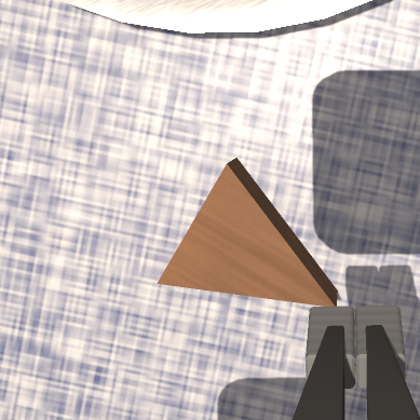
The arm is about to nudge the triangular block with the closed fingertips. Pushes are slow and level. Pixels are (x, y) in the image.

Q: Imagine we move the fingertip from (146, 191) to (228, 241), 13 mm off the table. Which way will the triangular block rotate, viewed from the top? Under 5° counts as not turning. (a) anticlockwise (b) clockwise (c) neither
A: c
